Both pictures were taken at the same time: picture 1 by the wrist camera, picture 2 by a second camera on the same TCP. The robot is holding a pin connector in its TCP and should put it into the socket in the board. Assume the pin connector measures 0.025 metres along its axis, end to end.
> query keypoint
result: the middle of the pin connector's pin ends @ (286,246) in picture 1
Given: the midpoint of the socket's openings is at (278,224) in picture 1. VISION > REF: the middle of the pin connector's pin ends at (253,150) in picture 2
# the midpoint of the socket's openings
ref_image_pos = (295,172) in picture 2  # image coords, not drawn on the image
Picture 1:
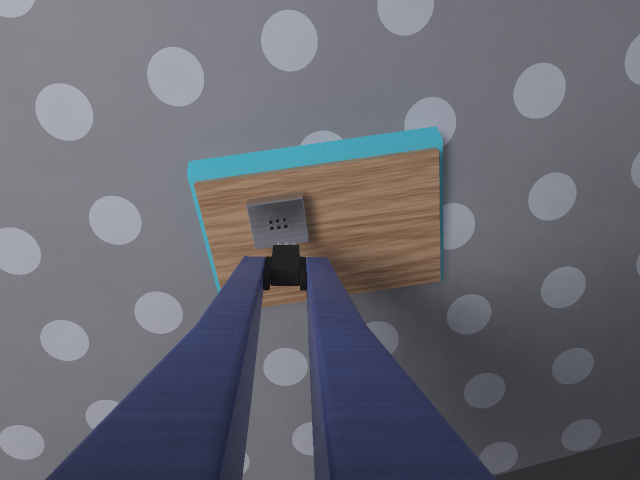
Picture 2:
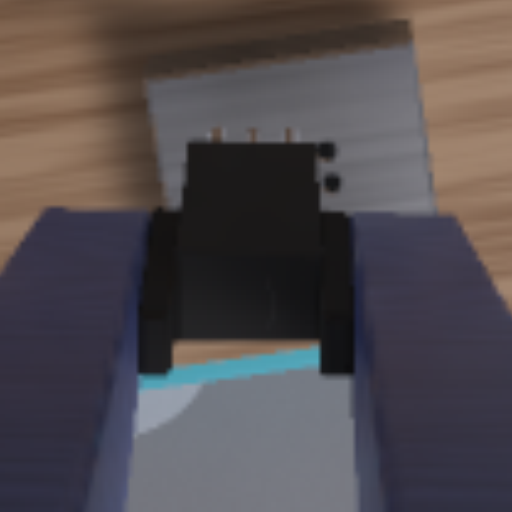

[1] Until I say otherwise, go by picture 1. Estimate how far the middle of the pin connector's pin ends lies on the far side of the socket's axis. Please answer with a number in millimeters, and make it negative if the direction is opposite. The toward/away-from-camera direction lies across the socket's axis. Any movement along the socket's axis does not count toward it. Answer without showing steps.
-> 4.4

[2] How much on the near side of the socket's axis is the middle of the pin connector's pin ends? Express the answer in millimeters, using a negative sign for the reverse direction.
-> -4.4

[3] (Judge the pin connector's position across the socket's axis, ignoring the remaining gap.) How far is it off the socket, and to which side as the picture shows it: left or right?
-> 3.0 mm to the right

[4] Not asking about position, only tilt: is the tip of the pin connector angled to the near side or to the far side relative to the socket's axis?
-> Far side

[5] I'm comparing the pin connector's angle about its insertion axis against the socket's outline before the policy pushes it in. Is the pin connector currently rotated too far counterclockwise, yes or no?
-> No.

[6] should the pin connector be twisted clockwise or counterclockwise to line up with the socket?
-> counterclockwise
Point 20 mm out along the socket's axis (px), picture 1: (277,248)
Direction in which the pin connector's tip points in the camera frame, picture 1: [-0.06, -0.35, 0.94]
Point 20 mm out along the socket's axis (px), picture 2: (293,261)
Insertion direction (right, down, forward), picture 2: [-0.04, -0.28, 0.96]
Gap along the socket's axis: 9.4 mm
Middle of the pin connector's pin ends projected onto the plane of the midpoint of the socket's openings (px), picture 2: (257,114)
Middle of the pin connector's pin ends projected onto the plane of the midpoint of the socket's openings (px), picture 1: (286,235)
